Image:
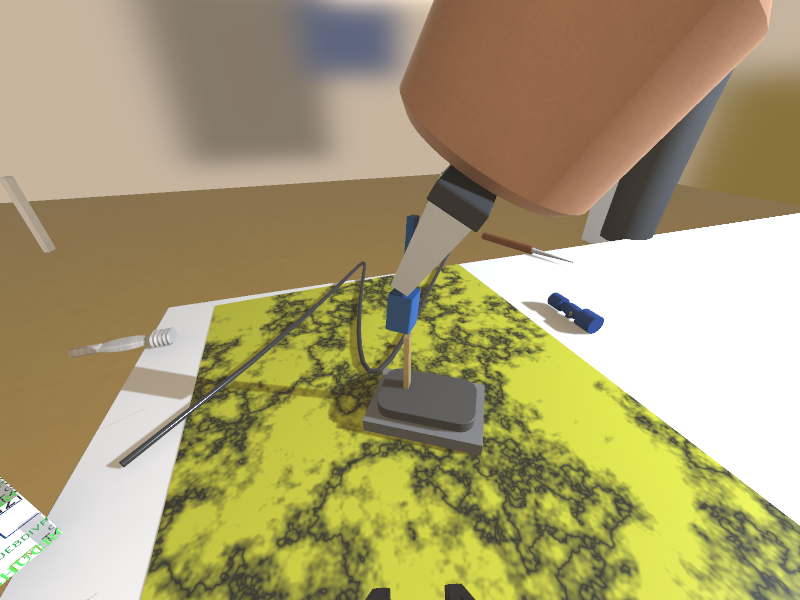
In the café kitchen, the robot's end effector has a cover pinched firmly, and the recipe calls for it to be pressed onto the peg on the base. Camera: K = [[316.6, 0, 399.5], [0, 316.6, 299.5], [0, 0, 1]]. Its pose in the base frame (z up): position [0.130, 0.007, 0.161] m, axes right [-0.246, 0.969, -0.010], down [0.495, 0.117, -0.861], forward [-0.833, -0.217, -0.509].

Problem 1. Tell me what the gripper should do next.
Swing the cover's back end 6 degrees left and 8 degrees towards the camera, pivoting on its leading end. Turn it 4 degrees counterclockwise, as seen from its back end. Shift the cover 3.2 mm right and 4.5 mm away from the camera. Then slide it straight on.
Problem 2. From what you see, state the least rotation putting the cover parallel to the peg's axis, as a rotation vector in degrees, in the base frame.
[4, 9, 0]
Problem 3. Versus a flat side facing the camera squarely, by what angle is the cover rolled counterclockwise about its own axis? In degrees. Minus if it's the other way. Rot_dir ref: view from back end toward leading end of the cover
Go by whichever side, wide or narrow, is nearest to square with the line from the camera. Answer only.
-15
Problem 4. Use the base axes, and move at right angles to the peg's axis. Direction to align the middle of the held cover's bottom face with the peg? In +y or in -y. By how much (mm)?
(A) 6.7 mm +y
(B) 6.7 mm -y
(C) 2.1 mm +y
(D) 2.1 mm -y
C
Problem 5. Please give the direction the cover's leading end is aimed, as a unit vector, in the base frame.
[0.16, -0.07, -0.98]
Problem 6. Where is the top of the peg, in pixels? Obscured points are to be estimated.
(407, 335)
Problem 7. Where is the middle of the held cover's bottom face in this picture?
(401, 325)
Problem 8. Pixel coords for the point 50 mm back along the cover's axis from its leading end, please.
(411, 231)
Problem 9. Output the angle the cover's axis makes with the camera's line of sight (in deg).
63 degrees
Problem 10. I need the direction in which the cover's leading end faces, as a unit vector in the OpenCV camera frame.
[-0.10, 0.92, 0.38]
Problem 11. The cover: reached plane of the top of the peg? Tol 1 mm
no
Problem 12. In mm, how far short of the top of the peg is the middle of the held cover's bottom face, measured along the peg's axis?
9.5 mm
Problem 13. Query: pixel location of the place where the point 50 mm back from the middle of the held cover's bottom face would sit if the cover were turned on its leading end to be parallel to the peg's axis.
(400, 235)
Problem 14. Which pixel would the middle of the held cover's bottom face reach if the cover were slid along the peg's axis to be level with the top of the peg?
(401, 340)
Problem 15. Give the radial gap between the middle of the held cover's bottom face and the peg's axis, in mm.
5.5 mm
